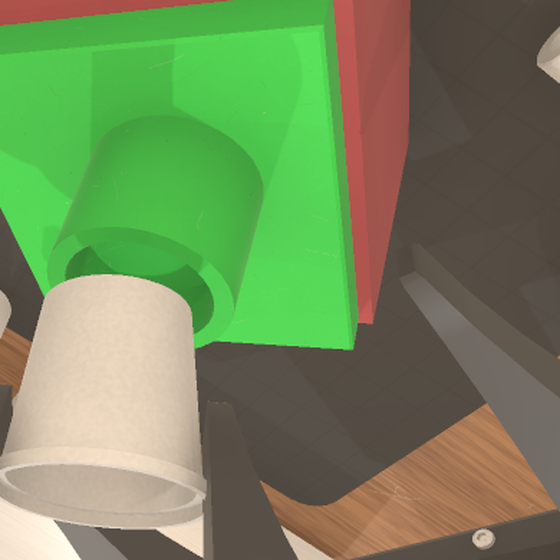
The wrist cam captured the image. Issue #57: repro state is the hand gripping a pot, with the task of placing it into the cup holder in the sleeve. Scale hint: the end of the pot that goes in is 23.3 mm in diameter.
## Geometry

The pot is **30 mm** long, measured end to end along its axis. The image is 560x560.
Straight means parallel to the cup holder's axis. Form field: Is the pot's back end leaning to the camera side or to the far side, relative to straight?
The back end leans 6° to the far side.
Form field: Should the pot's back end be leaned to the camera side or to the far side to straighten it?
The back end should be leaned 6° to the camera side.
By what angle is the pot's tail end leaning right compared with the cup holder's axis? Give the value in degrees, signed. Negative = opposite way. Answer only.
+12
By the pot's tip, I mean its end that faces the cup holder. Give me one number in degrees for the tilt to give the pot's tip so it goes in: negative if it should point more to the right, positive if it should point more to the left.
-12°
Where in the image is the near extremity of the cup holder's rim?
[154, 247]
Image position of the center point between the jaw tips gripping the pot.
[107, 412]
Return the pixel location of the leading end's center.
[116, 312]
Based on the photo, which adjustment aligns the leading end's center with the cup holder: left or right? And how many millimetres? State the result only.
Right, 2.3 mm
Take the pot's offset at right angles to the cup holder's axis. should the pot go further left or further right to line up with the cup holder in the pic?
further right
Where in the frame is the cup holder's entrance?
[137, 294]
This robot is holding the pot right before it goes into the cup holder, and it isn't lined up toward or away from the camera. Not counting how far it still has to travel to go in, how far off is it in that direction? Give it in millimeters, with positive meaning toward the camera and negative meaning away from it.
+6.6 mm
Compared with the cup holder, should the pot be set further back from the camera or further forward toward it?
Further back
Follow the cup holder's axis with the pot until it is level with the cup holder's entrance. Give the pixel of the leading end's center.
[132, 266]
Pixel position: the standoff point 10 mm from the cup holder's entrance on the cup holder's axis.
[122, 341]
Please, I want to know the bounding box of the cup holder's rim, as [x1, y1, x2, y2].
[65, 241, 214, 340]
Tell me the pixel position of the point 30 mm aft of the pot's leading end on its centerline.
[98, 497]
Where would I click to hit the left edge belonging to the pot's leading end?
[43, 301]
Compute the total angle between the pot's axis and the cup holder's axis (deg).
13°
